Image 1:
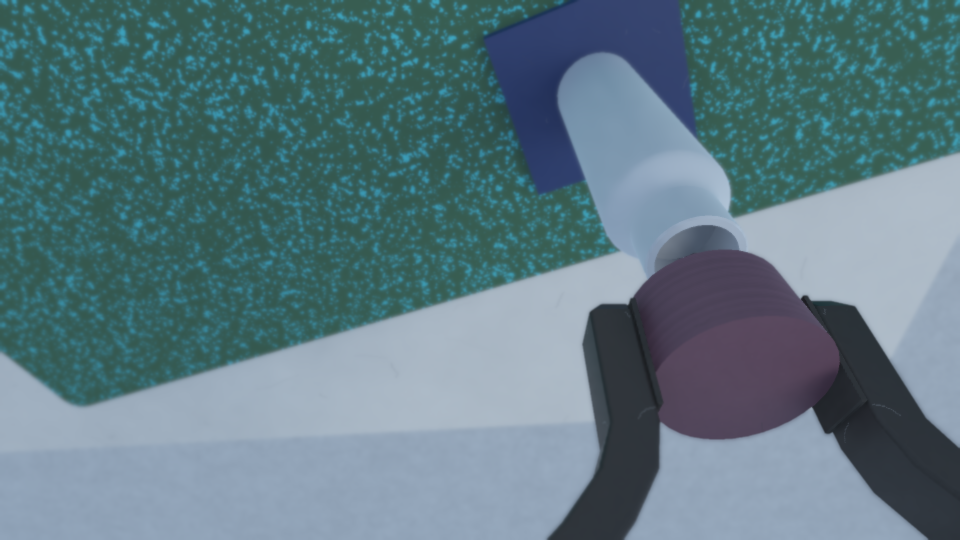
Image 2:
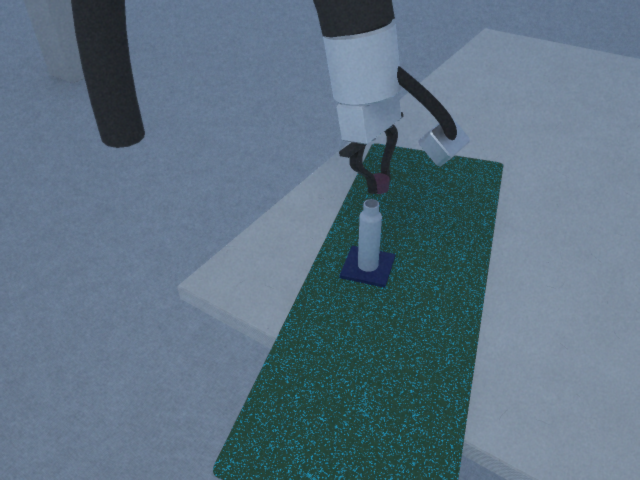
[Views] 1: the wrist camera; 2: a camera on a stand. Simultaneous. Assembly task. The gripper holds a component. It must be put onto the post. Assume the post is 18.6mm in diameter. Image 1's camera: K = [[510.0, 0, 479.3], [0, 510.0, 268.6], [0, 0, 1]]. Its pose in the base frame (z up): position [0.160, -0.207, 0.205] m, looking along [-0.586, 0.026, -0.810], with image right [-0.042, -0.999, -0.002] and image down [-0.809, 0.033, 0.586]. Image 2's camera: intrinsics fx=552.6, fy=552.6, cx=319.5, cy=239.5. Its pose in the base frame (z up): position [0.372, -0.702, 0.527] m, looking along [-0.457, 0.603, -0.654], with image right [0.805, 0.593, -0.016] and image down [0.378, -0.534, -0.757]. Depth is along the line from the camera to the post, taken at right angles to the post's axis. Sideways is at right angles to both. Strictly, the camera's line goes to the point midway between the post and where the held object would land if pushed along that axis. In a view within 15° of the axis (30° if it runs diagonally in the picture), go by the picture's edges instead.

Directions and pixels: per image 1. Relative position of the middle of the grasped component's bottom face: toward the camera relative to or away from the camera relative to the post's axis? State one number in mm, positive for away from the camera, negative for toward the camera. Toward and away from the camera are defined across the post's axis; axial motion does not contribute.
-8
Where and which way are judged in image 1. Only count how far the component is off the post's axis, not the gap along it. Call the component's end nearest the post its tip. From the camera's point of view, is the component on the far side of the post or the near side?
The near side
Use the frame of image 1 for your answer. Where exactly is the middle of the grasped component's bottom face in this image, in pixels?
x=702, y=312
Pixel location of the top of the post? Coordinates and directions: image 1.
x=696, y=260
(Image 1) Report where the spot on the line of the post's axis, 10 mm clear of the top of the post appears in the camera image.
x=716, y=294
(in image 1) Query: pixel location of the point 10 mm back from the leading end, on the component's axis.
x=729, y=362
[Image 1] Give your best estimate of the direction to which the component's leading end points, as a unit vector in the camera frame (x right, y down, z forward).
[0.00, -0.59, 0.81]
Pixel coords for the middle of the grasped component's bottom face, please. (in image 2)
x=379, y=188
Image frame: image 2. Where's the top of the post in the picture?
x=371, y=203
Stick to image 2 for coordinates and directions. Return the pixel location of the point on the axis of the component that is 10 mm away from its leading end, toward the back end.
x=379, y=181
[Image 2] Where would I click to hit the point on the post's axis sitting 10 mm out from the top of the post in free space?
x=371, y=196
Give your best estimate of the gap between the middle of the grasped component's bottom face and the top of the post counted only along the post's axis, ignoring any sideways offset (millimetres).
20
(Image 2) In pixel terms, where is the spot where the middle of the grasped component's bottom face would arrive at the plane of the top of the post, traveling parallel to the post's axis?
x=378, y=202
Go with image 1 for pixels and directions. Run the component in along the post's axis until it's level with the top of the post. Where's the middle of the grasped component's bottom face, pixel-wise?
x=662, y=238
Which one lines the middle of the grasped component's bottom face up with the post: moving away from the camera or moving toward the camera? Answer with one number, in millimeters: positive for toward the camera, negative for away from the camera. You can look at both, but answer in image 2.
+3
